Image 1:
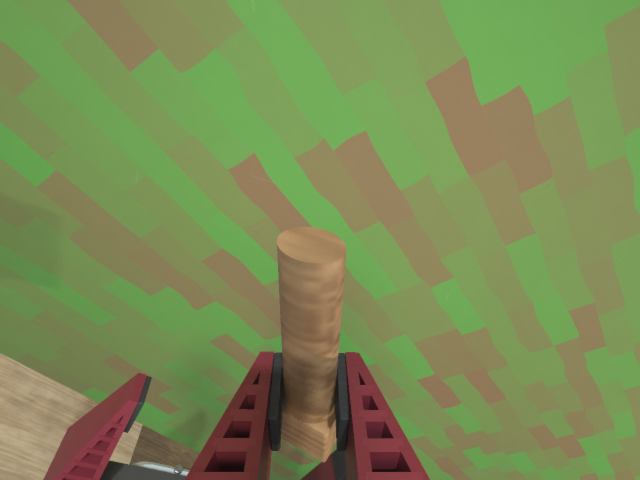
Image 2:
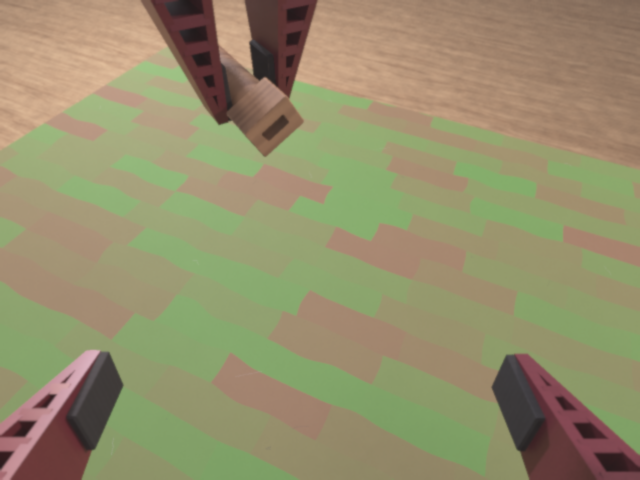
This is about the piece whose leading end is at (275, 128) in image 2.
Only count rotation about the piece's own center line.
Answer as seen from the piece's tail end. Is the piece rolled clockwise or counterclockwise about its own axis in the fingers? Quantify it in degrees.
Clockwise, 29°
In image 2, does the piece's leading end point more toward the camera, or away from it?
Toward
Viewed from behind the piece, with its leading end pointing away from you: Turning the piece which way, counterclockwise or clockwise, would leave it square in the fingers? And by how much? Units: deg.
Counterclockwise, 29°
